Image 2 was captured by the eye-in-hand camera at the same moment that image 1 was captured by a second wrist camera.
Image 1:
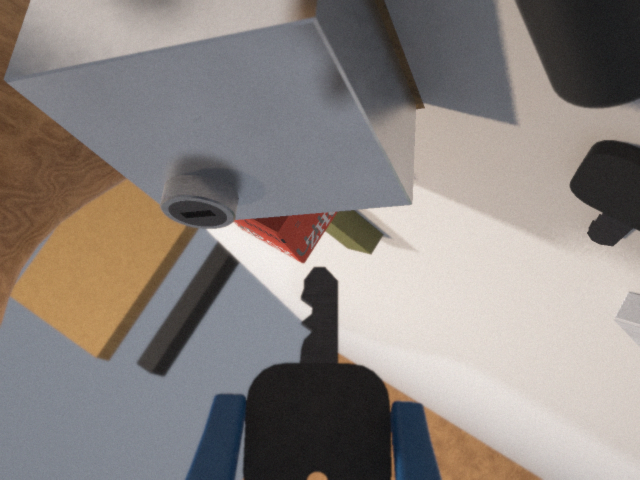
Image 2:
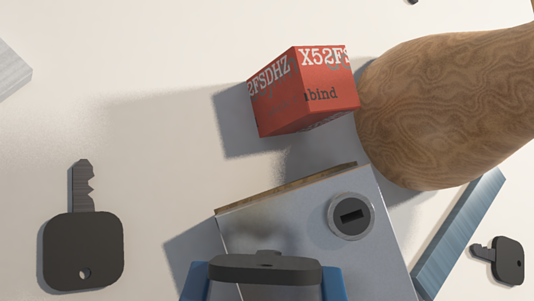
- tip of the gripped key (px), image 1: [319, 268]
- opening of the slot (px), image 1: [197, 214]
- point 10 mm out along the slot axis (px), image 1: [190, 253]
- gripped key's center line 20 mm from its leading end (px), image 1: [318, 365]
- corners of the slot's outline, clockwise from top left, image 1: [179, 212], [210, 209], [216, 215], [186, 218]
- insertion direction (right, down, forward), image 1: [0.09, -0.91, 0.39]
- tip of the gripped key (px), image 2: [269, 253]
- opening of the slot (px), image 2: [351, 216]
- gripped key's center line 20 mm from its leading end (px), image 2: [267, 261]
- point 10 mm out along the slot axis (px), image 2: [358, 218]
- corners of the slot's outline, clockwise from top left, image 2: [339, 216], [361, 208], [364, 216], [342, 224]
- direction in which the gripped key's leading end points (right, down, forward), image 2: [0.04, 0.11, 0.99]
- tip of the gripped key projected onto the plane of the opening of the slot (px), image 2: [267, 247]
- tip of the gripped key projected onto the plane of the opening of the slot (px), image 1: [325, 201]

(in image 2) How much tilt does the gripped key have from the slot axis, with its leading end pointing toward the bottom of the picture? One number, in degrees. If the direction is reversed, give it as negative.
+2.2

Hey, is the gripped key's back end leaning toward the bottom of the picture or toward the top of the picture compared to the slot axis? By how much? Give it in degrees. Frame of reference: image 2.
2.2 degrees up

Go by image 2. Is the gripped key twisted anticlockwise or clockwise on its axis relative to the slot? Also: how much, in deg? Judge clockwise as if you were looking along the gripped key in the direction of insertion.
21.0 degrees clockwise

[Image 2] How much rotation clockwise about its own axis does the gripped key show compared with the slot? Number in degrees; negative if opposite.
+21.0

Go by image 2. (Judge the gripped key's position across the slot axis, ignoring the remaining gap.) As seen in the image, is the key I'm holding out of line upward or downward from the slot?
downward

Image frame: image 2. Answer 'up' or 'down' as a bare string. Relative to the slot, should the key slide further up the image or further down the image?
up

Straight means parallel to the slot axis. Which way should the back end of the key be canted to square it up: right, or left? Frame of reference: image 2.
It should be canted right.

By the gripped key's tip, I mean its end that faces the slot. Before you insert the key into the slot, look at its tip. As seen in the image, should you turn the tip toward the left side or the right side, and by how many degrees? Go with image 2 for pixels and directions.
The left side, 4.4 degrees

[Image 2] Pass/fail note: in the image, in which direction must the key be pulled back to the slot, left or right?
Right
